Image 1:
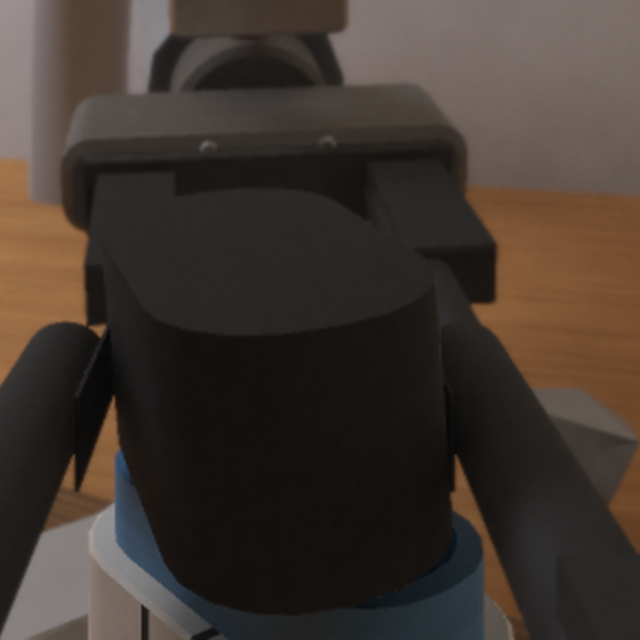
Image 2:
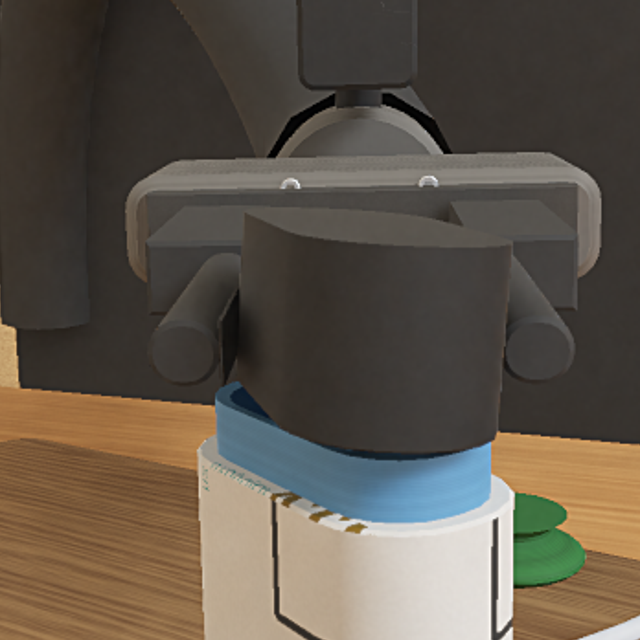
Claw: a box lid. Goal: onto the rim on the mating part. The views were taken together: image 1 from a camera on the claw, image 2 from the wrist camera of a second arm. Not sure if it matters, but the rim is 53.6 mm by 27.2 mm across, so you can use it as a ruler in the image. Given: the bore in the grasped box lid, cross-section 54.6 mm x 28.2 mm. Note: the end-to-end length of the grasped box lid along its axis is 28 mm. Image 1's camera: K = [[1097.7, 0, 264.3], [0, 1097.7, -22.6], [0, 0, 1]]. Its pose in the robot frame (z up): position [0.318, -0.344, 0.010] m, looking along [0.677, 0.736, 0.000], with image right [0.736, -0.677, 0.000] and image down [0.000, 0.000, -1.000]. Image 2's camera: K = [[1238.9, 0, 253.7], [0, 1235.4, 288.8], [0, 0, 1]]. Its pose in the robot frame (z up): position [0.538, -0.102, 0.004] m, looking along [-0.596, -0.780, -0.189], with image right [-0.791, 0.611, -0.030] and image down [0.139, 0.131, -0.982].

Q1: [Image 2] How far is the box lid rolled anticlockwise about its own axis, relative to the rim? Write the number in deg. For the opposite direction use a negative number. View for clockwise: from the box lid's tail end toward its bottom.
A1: -20.5
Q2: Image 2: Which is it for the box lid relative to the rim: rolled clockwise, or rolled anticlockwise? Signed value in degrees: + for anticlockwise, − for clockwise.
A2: -20.5
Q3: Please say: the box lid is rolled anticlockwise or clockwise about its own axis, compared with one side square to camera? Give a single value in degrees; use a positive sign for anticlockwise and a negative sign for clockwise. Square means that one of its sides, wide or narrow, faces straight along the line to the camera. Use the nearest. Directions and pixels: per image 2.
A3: 17.6
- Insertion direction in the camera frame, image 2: [0.03, 0.98, 0.19]
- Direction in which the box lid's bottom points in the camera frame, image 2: [-0.05, 0.99, 0.14]
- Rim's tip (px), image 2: (344, 410)
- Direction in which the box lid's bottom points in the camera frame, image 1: [0.08, 1.00, 0.05]
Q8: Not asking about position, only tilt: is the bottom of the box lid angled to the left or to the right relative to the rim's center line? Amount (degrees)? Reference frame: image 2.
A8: 4.5° left
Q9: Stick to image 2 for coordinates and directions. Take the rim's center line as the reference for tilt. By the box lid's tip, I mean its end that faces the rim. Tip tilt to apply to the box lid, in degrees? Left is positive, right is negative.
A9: -4.5°
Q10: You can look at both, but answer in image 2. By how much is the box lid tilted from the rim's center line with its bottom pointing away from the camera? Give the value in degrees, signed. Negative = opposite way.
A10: -3.0
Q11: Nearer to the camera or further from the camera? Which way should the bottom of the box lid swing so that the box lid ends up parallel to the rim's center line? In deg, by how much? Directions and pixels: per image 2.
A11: 3.0° further
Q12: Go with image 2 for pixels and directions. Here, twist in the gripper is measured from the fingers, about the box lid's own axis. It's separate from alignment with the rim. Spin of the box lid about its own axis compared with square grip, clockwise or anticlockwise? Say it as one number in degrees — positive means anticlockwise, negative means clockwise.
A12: 17.1
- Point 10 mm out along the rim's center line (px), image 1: (283, 412)
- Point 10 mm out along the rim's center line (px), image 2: (343, 350)
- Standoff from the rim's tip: 2.1 mm
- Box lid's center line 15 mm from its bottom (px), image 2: (362, 308)
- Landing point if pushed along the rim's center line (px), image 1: (268, 485)
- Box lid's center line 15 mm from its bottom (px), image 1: (259, 351)
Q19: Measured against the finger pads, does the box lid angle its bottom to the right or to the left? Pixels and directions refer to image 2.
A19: Left
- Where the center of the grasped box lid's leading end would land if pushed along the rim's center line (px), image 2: (356, 414)
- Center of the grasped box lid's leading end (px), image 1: (268, 469)
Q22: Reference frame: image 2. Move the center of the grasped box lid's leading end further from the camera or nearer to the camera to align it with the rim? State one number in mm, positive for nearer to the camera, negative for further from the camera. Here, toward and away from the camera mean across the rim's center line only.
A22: -2.2
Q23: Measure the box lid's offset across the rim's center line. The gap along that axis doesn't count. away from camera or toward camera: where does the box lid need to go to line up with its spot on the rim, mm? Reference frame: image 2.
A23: away from camera, 2.2 mm
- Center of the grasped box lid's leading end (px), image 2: (356, 402)
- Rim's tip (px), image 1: (283, 493)
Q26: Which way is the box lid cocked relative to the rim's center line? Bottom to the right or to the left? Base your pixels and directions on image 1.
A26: Right
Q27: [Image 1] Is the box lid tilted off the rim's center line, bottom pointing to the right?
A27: Yes
